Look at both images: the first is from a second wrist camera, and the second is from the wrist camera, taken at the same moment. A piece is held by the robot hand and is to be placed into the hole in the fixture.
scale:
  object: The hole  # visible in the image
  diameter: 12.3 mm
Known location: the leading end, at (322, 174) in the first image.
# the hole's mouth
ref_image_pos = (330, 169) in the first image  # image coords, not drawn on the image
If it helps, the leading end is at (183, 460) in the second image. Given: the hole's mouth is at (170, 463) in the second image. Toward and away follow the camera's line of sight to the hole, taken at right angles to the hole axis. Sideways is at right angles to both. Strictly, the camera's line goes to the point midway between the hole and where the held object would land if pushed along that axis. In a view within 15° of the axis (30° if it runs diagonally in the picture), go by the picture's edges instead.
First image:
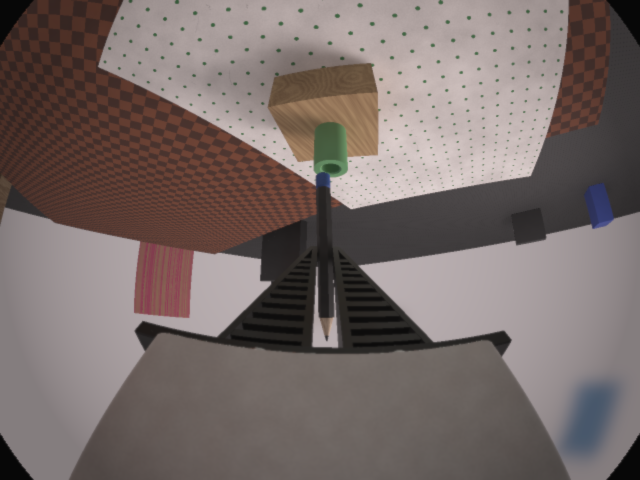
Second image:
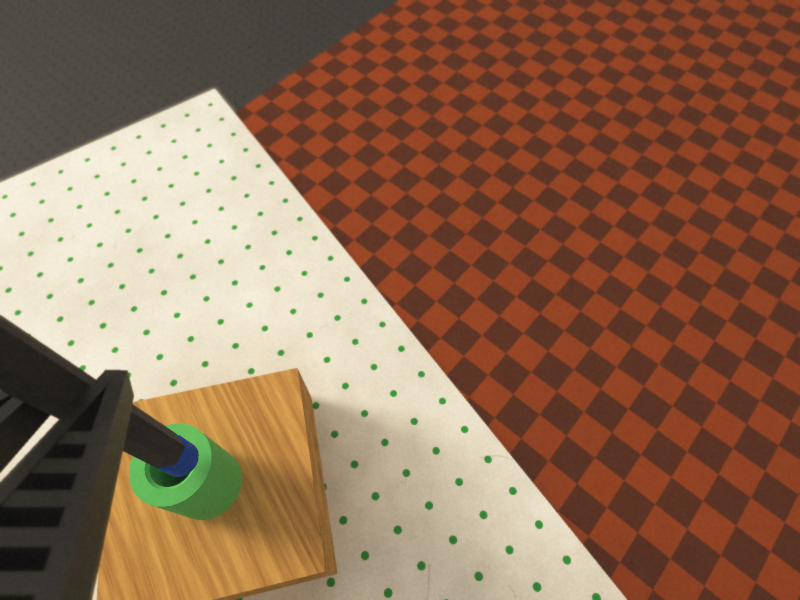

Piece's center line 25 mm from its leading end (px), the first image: (323, 210)
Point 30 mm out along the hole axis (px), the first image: (330, 211)
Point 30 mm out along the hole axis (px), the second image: (119, 436)
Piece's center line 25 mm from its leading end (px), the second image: (140, 435)
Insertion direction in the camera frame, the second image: [0.00, 0.48, 0.88]
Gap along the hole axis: 4.3 mm
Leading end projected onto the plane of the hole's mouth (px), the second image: (188, 463)
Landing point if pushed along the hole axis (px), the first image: (322, 169)
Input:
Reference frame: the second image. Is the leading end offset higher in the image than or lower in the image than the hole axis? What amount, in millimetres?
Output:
2.3 mm higher
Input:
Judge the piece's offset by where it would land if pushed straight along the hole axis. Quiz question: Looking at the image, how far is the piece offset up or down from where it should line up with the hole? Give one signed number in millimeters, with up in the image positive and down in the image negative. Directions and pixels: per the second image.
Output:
+2.3 mm
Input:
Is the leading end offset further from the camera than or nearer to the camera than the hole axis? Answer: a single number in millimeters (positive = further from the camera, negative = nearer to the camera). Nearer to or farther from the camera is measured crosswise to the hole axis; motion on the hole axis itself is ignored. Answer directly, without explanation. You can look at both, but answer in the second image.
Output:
-4.6
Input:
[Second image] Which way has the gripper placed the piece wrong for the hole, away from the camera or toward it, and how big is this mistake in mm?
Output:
Toward the camera, 4.6 mm.
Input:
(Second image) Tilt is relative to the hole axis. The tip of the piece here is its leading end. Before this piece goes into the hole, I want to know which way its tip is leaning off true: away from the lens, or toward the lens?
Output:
Toward the lens
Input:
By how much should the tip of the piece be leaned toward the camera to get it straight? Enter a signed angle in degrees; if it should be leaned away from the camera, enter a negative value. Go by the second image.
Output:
-2°
